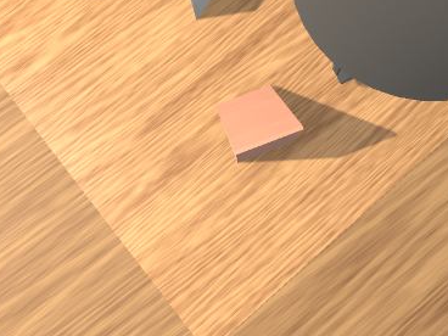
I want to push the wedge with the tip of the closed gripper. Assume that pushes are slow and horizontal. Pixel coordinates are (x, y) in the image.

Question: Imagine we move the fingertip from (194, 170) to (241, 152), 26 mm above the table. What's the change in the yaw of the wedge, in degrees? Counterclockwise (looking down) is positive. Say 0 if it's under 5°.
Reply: 13
